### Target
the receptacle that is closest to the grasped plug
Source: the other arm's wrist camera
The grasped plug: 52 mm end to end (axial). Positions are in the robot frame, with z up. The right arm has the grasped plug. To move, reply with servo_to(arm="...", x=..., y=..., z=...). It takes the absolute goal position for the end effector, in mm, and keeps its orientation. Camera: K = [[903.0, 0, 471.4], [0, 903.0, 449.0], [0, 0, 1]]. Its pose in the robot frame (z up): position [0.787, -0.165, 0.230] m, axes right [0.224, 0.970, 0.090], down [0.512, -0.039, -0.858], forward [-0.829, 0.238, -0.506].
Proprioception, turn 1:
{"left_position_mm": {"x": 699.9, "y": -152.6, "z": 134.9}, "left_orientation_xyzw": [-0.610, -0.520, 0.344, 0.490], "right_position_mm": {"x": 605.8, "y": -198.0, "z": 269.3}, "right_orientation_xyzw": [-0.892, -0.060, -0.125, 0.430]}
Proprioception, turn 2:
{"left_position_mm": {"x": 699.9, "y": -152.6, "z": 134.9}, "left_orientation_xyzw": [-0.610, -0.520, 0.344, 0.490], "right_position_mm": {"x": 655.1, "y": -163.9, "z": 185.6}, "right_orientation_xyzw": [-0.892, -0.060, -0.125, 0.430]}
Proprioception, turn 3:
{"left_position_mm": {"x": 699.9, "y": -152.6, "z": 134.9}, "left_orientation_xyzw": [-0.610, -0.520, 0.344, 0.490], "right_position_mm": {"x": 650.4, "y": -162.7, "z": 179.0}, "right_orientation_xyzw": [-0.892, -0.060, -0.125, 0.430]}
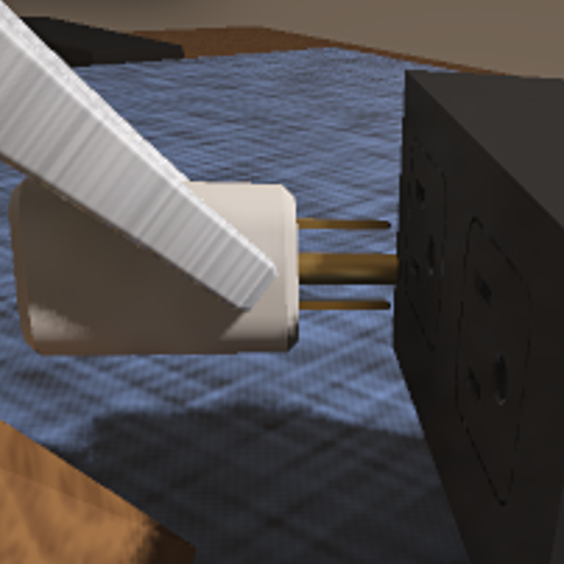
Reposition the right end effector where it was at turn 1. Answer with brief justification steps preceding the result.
Now at {"x": 650.4, "y": -162.7, "z": 179.0}
Move by {"x": -44.6, "y": -35.3, "z": 90.3}
x: 650.4 - 44.6 = 605.8
y: -162.7 - 35.3 = -198.0
z: 179.0 + 90.3 = 269.3
So: servo_to(arm="right", x=605.8, y=-198.0, z=269.3)

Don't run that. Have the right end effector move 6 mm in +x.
servo_to(arm="right", x=656.4, y=-162.7, z=179.0)
